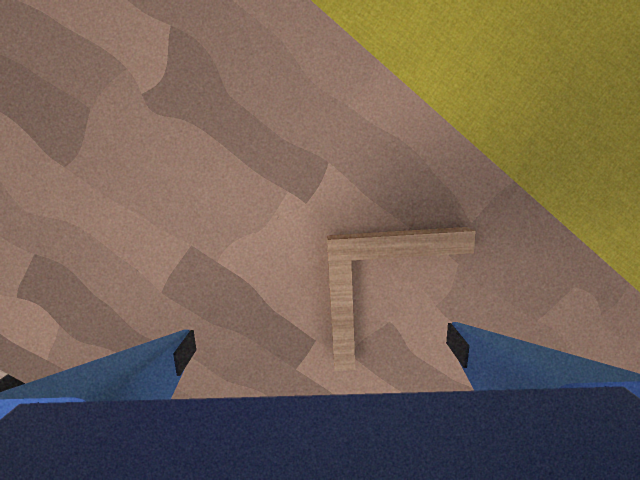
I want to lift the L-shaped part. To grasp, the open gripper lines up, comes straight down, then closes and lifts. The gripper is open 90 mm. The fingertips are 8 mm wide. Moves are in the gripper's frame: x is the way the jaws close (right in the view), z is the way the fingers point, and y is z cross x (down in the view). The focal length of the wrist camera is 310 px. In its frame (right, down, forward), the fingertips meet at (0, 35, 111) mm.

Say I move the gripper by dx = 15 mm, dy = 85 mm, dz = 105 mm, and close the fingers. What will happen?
It's held firmly, and lifts cleanly.

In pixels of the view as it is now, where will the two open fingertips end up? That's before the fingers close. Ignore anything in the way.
(281, 361) and (400, 358)

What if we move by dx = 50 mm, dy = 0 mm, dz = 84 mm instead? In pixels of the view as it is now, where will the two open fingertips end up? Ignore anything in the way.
(327, 261) and (472, 257)

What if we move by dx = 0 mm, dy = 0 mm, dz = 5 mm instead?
(200, 332) and (441, 325)

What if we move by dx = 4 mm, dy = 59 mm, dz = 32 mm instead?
(241, 407) and (419, 402)

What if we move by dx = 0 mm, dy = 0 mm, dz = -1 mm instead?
(194, 341) and (448, 334)
